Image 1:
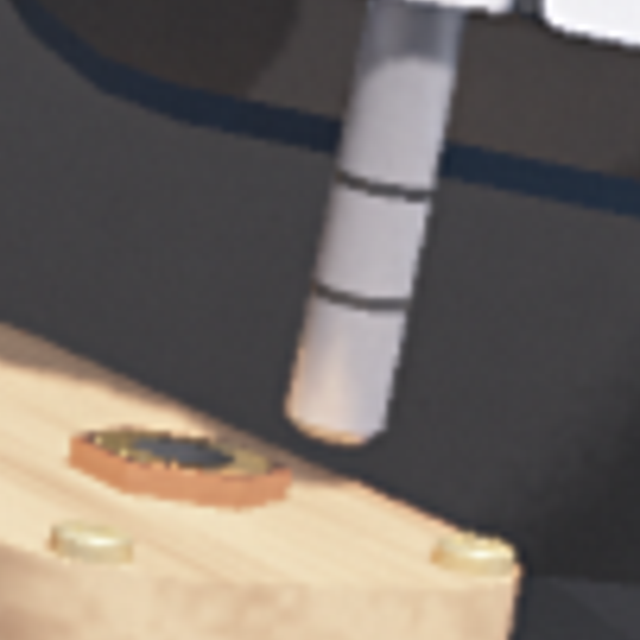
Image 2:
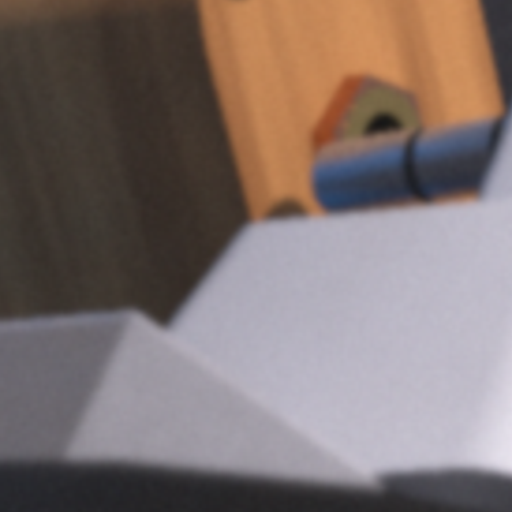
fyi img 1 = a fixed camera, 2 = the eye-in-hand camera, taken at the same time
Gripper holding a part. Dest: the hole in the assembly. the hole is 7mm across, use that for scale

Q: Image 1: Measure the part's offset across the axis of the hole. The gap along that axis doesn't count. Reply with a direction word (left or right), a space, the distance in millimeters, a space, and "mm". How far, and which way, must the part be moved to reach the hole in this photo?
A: left 9.4 mm

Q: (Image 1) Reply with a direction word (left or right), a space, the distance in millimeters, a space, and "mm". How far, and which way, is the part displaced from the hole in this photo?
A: right 9.4 mm

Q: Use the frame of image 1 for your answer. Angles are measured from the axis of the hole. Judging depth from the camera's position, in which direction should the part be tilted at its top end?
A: Away from the camera's position

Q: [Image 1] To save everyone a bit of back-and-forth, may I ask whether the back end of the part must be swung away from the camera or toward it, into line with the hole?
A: Away

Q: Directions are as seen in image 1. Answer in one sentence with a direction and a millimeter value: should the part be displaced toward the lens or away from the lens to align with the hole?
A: It should be displaced 5.6 mm toward the lens.

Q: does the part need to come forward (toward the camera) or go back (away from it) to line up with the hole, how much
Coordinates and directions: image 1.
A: forward, 5.6 mm

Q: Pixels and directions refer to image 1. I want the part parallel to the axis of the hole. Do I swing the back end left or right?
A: left
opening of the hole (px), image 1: (182, 452)
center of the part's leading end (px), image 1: (332, 432)
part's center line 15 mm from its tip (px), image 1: (376, 210)
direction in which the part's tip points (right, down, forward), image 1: [-0.19, 0.94, 0.28]
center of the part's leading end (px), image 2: (327, 182)
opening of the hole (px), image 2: (385, 150)
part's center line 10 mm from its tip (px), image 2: (438, 164)
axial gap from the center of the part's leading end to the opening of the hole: 0.19 cm
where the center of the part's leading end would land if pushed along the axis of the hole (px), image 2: (306, 184)
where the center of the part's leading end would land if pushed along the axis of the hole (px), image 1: (327, 460)

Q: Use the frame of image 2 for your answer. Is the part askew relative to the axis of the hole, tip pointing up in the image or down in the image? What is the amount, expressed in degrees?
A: 4° down

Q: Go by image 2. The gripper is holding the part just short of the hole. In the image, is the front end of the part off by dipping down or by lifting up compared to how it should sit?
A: down
